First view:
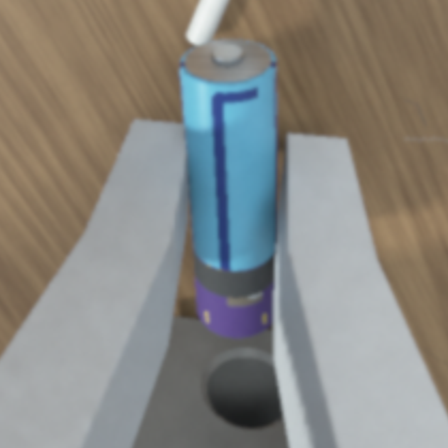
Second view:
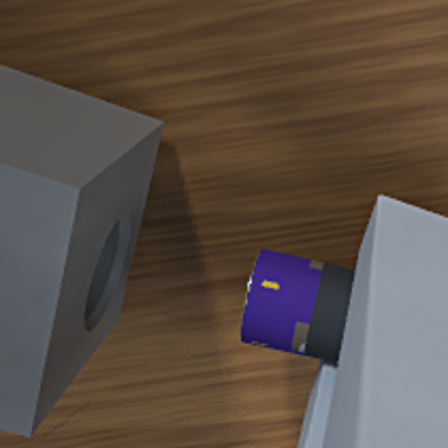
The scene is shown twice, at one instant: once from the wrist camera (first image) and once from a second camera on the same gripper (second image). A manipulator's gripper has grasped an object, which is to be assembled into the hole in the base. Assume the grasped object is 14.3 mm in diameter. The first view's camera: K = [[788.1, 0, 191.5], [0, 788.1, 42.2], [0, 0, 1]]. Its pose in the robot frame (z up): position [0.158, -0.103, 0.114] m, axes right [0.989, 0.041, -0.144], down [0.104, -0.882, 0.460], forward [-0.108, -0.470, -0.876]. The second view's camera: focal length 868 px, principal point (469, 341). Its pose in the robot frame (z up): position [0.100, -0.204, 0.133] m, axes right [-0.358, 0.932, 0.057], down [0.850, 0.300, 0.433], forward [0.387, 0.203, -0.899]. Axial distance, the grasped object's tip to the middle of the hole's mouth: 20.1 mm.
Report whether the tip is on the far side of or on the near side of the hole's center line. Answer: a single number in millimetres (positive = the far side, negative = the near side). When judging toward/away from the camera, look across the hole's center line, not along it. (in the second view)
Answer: -2
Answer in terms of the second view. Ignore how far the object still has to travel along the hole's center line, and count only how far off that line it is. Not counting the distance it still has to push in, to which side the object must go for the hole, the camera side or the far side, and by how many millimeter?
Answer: To the far side, 2 mm.
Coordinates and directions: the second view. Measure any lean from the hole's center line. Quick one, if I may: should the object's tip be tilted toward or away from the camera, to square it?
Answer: Toward
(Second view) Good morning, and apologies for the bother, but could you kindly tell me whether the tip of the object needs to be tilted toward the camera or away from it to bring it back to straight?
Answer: Toward
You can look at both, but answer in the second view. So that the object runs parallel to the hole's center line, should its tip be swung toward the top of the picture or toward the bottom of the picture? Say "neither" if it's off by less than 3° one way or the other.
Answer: up
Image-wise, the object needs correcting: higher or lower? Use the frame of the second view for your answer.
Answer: Lower
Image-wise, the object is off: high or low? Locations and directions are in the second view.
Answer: High
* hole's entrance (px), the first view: (248, 386)
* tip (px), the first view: (237, 307)
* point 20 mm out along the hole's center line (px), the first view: (257, 310)
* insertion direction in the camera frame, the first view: [-0.04, 0.88, 0.47]
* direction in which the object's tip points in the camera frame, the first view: [0.06, 0.89, 0.46]
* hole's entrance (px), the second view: (108, 272)
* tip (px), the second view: (250, 294)
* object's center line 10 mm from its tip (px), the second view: (317, 309)
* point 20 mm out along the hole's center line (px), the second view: (243, 314)
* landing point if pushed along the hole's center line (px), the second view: (112, 251)
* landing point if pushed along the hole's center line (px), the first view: (230, 384)
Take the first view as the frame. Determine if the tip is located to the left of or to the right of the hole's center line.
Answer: left
